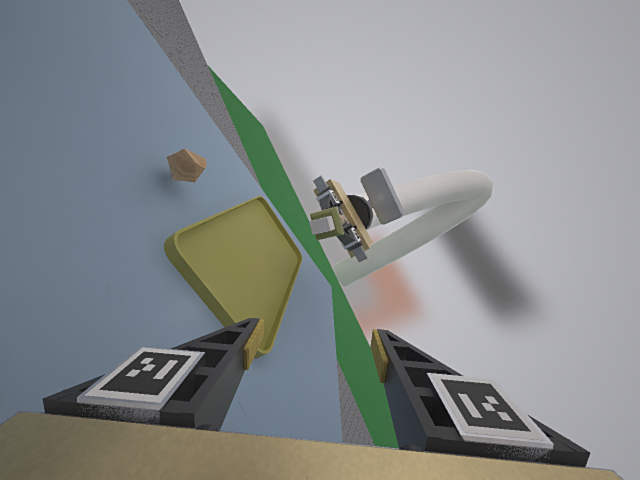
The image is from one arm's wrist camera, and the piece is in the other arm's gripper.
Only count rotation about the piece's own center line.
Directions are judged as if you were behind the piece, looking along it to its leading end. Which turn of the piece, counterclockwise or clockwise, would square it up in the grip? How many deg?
clockwise, 16°

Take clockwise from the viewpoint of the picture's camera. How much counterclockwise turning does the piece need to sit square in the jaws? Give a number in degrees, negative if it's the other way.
+16

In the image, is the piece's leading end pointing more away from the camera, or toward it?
toward

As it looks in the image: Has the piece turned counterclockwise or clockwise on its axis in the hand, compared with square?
clockwise
